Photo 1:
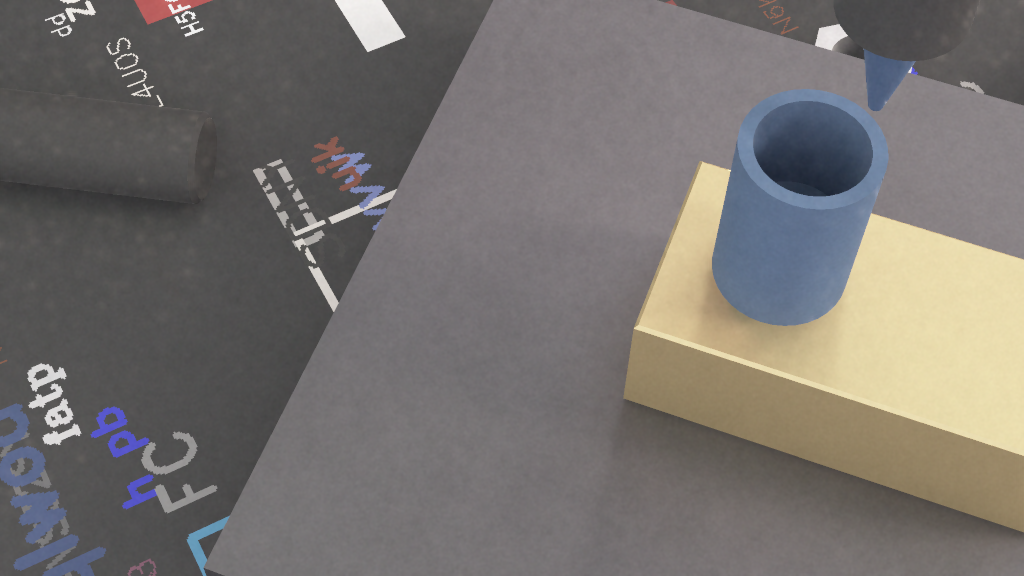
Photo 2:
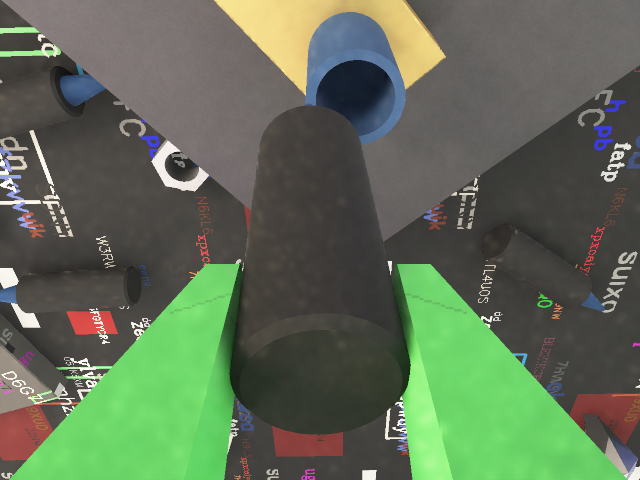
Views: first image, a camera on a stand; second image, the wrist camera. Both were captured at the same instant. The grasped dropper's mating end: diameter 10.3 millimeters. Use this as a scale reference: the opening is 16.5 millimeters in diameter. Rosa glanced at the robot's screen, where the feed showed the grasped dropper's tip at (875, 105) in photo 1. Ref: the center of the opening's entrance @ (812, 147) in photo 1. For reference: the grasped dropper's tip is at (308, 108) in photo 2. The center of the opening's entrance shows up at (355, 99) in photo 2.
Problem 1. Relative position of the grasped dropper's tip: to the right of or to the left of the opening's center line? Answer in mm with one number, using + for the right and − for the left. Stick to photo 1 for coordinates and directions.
+6.5

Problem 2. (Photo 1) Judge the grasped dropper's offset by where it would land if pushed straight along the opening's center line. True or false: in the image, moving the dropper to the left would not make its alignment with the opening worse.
True

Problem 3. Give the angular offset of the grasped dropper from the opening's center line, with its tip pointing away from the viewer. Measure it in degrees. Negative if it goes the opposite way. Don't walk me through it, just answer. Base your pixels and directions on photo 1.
+1
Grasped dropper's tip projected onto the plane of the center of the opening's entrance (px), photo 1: (870, 121)

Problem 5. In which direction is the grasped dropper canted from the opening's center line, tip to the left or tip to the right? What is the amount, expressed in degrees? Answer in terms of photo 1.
1° right
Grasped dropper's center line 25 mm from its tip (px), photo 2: (311, 167)
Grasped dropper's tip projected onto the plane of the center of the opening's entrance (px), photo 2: (308, 101)
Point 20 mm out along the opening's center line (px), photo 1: (839, 52)
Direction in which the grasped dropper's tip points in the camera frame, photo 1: [0.02, 0.52, 0.85]
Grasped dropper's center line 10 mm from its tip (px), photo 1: (888, 58)
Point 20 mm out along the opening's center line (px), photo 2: (362, 142)

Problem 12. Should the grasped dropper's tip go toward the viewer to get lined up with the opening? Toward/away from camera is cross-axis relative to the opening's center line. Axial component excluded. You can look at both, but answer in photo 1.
Yes

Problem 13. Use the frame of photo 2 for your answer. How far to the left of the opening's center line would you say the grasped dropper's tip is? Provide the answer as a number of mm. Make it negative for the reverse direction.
+9.7

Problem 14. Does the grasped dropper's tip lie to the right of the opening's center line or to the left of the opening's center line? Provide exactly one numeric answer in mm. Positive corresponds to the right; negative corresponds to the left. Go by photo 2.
-9.7
